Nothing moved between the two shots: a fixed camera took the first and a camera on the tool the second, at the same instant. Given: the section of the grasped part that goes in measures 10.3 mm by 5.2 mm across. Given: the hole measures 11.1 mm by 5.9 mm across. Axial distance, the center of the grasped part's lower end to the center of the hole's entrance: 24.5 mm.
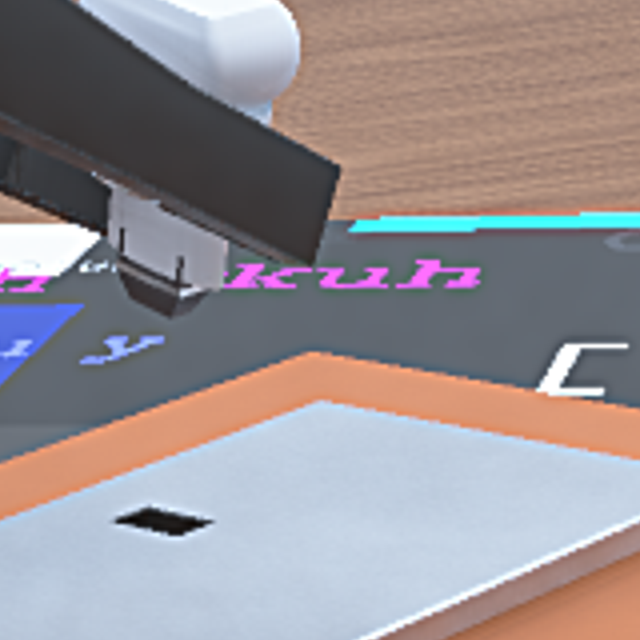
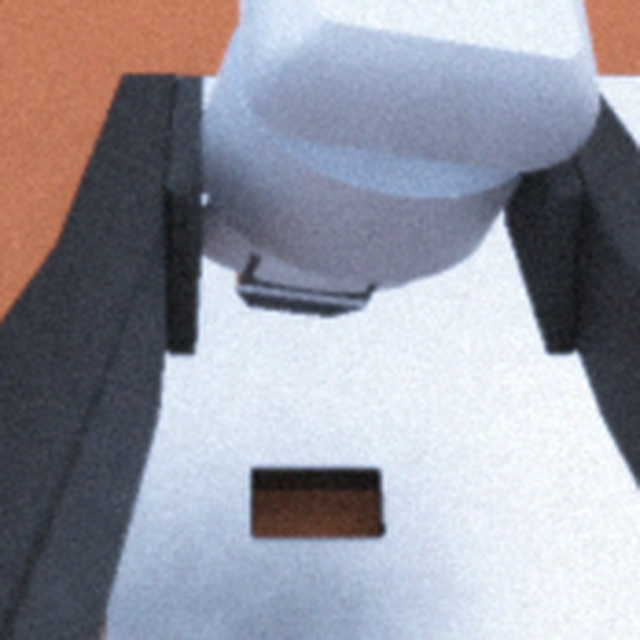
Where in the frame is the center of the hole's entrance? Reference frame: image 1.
[162, 521]
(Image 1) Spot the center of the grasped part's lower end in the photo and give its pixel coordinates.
[160, 305]
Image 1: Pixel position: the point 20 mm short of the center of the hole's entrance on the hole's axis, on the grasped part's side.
[147, 357]
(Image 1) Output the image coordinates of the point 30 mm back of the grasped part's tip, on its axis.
[184, 64]
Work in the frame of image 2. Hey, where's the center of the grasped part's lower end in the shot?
[289, 294]
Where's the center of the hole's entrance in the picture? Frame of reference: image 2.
[316, 501]
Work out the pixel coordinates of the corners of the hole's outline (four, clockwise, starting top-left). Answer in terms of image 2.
[252, 469], [378, 469], [382, 535], [252, 535]
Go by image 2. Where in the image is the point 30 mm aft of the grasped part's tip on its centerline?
[400, 59]
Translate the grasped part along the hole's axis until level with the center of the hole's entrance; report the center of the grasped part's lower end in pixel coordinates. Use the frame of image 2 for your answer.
[284, 443]
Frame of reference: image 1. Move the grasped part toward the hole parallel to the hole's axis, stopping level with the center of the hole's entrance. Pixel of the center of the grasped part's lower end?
[178, 505]
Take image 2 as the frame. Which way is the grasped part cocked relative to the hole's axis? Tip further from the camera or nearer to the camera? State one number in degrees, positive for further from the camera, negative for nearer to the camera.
-1
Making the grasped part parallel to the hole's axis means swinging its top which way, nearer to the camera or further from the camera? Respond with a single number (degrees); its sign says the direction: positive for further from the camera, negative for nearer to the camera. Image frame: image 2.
-1
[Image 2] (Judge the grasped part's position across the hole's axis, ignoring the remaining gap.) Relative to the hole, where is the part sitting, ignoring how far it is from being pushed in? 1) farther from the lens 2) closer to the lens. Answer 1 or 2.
1
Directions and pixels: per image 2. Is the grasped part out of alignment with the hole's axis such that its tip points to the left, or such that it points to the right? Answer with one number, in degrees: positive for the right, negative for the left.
-14
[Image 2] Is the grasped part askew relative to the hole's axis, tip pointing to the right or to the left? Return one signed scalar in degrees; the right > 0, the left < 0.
-14
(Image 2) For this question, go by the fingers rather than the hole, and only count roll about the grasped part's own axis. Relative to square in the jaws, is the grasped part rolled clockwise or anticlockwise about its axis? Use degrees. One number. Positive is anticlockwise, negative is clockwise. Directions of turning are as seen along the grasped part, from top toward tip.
0
